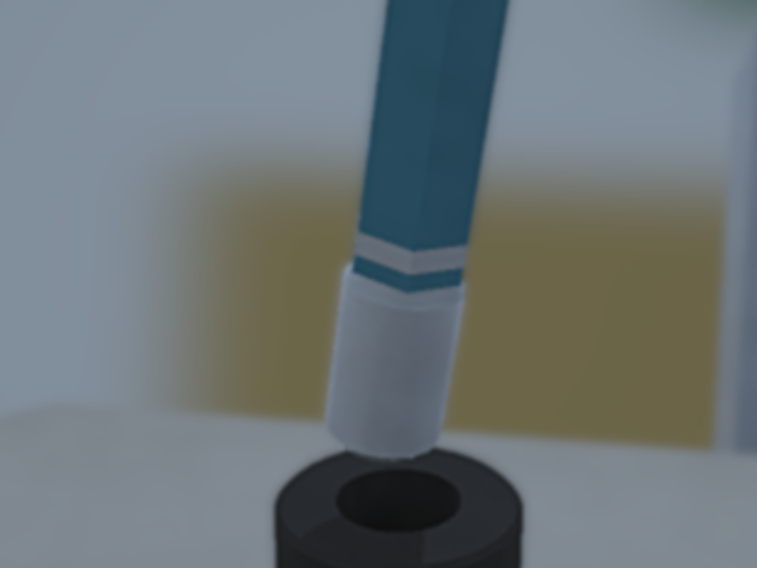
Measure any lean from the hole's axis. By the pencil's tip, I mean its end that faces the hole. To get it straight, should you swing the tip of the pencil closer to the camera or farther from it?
closer
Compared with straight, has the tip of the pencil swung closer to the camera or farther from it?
farther
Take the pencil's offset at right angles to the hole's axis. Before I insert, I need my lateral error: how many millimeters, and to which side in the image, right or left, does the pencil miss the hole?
1.0 mm, left
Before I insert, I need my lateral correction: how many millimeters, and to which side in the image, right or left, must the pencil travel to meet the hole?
1.0 mm, right
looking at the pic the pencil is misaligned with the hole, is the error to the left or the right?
to the left
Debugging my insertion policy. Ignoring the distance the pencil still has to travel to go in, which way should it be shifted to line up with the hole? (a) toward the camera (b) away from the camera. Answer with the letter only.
a
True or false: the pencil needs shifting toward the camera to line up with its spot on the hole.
True
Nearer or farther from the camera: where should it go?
nearer
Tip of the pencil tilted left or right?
Left
